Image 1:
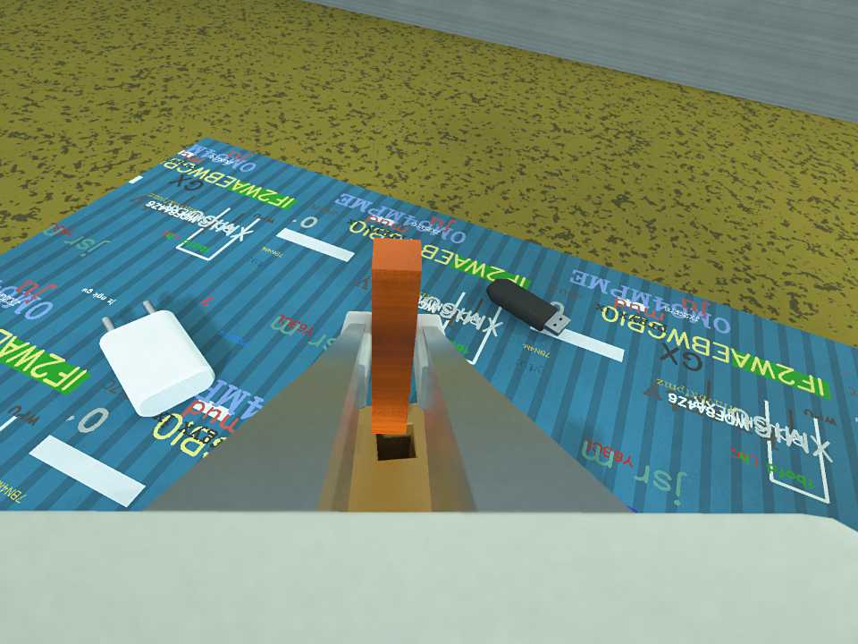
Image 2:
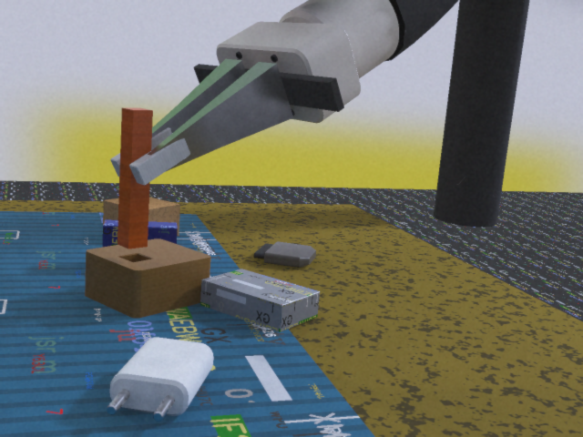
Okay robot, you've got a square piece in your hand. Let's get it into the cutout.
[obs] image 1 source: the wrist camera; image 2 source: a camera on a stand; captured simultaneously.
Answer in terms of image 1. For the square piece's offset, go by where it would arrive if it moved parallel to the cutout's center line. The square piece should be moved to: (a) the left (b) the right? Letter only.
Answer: b

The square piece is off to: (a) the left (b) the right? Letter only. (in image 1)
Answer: a

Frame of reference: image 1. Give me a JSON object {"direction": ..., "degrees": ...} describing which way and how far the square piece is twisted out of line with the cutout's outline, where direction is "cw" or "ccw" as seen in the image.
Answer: {"direction": "cw", "degrees": 5.9}

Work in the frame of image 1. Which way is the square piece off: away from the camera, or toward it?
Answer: away
